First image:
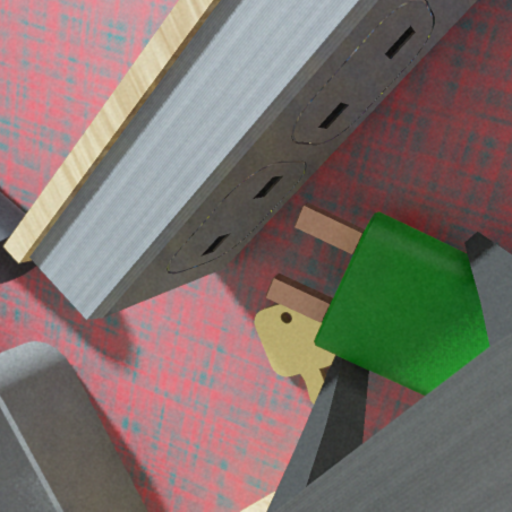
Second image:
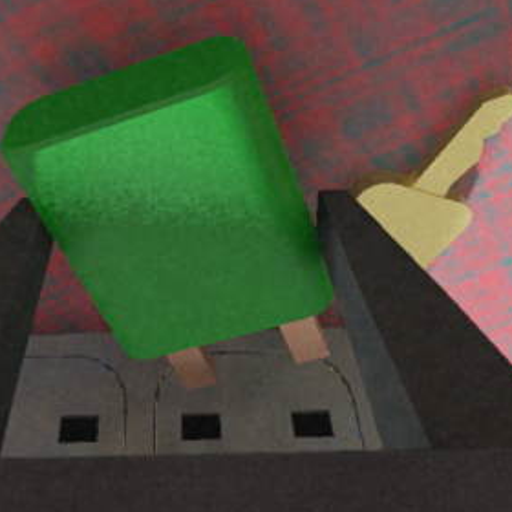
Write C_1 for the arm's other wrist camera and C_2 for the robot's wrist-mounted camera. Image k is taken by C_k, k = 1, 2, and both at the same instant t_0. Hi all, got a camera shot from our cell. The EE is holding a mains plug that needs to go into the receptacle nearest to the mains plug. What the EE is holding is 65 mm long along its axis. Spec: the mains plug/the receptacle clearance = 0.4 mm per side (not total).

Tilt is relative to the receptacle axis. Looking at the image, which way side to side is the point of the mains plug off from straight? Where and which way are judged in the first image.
Left

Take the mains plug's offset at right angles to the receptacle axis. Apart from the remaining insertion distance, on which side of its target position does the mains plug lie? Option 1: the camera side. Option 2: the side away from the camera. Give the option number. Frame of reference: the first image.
2

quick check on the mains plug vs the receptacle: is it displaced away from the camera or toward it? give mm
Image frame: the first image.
away from the camera, 4 mm

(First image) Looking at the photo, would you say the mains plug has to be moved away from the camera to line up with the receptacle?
No

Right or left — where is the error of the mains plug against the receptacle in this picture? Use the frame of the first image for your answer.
Right

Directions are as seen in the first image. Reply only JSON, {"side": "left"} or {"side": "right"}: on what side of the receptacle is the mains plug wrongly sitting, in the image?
{"side": "right"}
